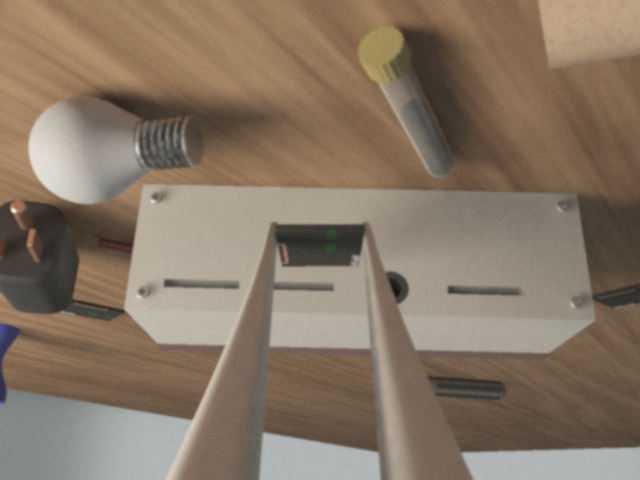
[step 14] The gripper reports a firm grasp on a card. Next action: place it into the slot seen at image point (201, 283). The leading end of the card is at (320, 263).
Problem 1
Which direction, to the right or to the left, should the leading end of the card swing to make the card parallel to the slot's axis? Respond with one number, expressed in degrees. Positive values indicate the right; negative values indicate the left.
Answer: -1.1

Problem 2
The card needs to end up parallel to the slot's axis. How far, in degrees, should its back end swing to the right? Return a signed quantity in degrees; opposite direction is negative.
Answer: 1.1

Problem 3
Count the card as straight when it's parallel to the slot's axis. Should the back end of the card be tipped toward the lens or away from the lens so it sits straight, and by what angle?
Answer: Away from the lens, 3.5°

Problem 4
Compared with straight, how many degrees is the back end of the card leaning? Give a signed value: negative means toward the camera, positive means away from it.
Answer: -3.5°
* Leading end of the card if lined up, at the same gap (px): (195, 272)
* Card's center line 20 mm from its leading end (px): (320, 242)
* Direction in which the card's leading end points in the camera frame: [0.01, 0.34, 0.94]

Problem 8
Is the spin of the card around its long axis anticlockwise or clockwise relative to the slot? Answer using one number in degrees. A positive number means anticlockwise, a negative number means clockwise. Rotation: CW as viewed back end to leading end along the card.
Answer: 1.5
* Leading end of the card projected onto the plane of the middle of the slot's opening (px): (320, 275)
